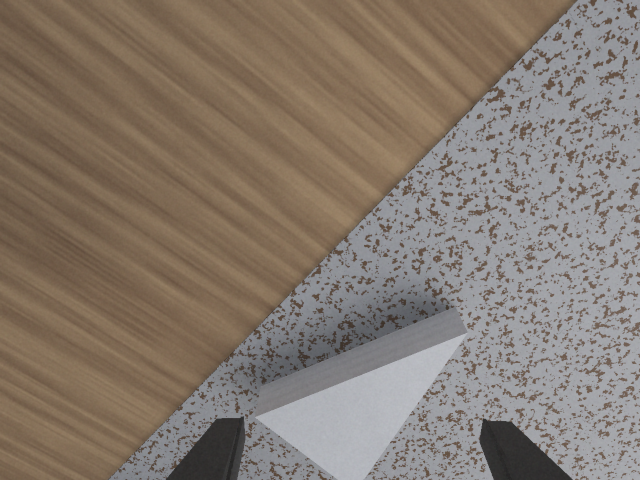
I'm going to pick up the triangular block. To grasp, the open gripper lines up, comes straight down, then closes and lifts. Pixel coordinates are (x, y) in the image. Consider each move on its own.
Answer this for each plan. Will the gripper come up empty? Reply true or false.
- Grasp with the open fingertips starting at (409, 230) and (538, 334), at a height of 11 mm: true
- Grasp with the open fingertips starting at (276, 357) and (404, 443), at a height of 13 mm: false
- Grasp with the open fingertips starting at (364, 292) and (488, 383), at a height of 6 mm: false
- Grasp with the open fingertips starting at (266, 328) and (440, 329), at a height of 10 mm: true
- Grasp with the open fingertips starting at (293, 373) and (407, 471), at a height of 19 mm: true
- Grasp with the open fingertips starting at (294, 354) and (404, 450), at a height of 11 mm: false
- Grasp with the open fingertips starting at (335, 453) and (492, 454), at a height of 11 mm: true
